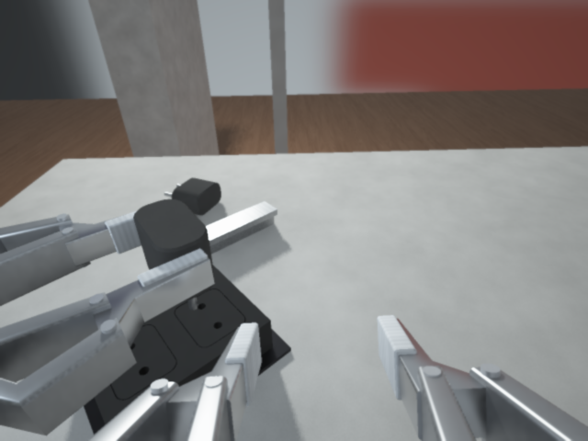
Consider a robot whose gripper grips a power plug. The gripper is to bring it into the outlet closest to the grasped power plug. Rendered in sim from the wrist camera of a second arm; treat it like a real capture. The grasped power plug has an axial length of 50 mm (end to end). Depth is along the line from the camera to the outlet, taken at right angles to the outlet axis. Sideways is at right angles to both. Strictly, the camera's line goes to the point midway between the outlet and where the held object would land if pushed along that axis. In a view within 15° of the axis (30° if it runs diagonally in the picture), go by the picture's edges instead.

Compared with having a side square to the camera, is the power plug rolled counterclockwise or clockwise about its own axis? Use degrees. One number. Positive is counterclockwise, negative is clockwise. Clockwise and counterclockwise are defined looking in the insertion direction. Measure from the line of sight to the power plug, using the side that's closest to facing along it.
+15
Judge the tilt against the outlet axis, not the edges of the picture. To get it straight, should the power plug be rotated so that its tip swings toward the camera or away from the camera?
Toward the camera
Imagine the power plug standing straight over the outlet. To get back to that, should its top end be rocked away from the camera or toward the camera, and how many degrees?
Away from the camera, 3 degrees.
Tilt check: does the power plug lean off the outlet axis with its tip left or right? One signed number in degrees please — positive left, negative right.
+2
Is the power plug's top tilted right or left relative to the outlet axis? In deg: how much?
right, 2 degrees
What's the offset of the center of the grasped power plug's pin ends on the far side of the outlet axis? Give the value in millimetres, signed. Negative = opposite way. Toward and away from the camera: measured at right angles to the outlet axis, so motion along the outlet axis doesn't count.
-3
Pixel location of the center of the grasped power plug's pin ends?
(186, 296)
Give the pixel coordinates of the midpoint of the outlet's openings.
(209, 315)
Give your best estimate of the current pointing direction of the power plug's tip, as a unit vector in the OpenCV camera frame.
[-0.03, 0.81, 0.59]
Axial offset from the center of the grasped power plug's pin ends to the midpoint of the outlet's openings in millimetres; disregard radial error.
23 mm
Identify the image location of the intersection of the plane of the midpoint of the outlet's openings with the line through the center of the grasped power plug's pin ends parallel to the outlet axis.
(193, 324)
